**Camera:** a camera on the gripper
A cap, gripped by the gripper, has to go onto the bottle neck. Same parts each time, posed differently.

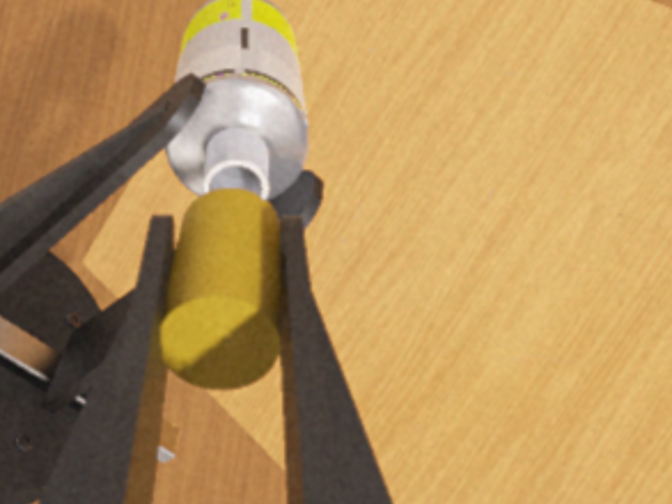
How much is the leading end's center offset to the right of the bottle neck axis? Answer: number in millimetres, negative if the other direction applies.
-0.7
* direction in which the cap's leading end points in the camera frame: [0.01, -0.47, 0.88]

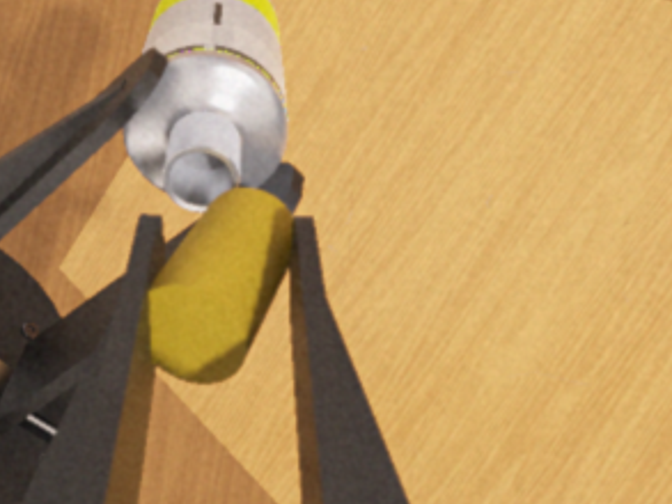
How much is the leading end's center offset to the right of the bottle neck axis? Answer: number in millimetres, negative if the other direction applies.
9.2
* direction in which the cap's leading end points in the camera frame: [0.28, -0.42, 0.86]

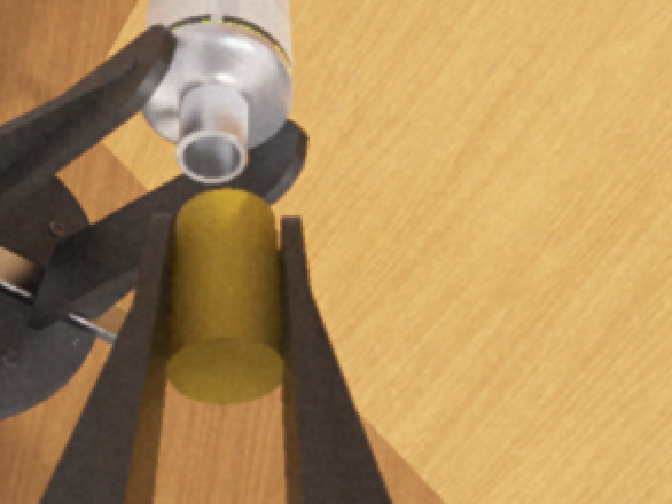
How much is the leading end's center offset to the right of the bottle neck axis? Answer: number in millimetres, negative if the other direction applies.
3.2
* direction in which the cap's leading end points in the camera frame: [-0.04, -0.66, 0.75]

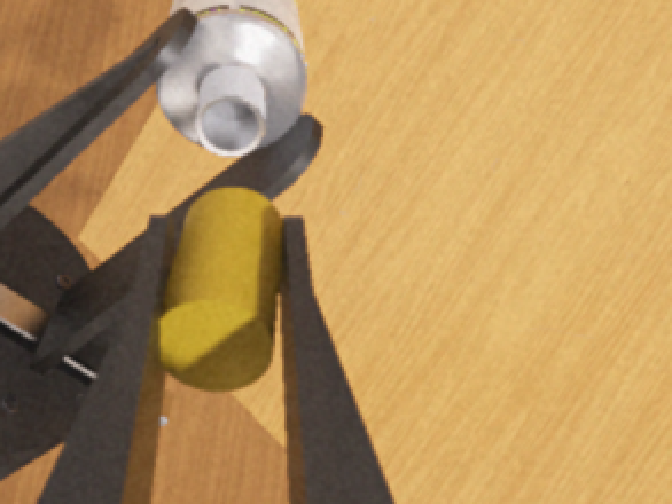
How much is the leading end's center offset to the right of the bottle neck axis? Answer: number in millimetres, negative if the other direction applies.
1.5
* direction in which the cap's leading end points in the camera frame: [0.06, -0.49, 0.87]

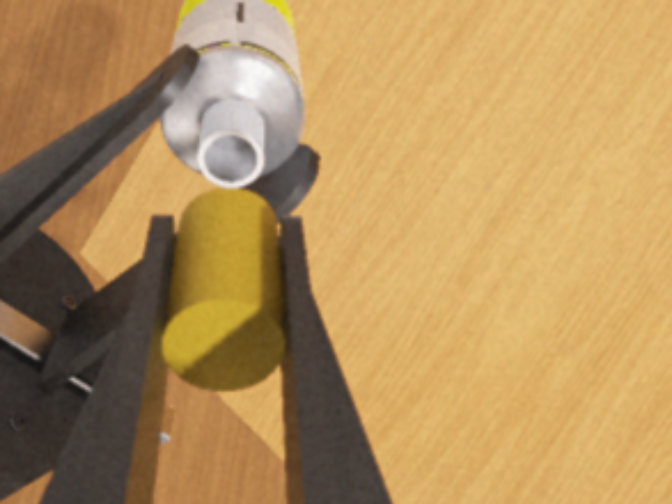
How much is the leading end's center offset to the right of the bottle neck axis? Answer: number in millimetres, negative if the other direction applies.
0.0
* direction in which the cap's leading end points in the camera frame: [-0.03, -0.48, 0.87]

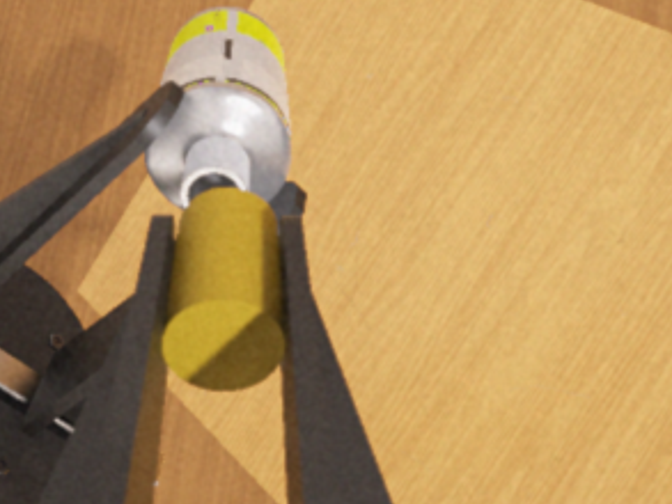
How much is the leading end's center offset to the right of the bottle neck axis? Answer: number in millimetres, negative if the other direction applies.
3.0
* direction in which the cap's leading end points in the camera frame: [-0.03, -0.48, 0.87]

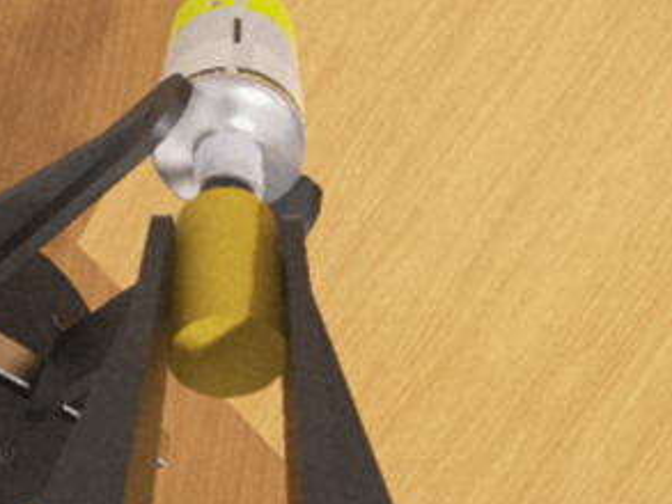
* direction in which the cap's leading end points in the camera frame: [-0.06, -0.56, 0.83]

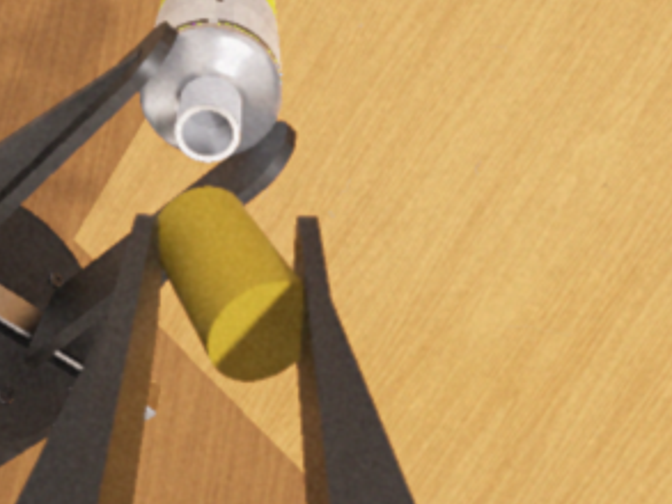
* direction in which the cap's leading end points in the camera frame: [-0.39, -0.42, 0.82]
